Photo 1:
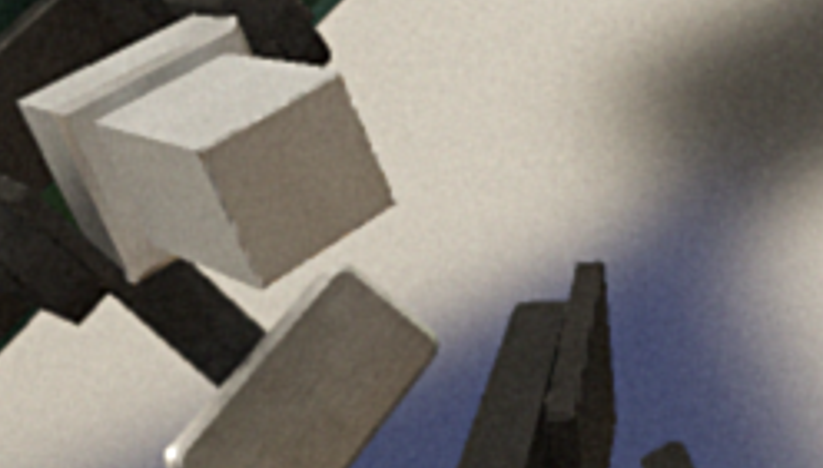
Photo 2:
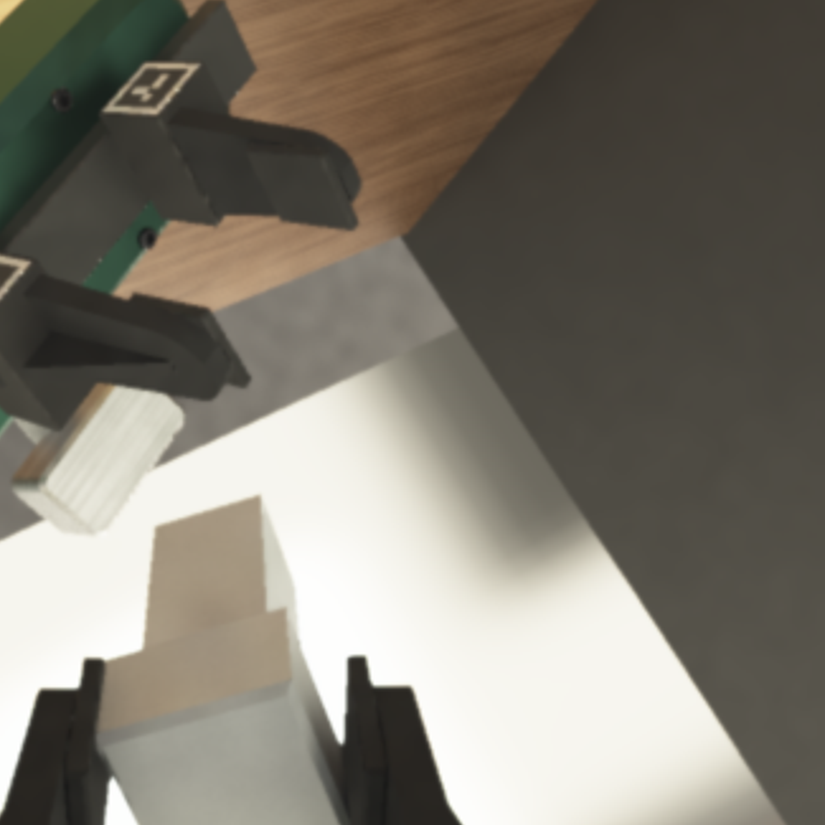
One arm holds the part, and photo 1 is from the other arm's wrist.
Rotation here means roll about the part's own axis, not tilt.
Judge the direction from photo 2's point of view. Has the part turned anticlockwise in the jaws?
yes
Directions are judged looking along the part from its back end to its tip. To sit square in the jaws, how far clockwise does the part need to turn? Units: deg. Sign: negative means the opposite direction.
+19
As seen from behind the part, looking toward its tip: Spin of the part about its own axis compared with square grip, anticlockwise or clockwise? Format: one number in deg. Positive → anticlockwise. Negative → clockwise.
+19
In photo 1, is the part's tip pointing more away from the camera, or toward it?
toward
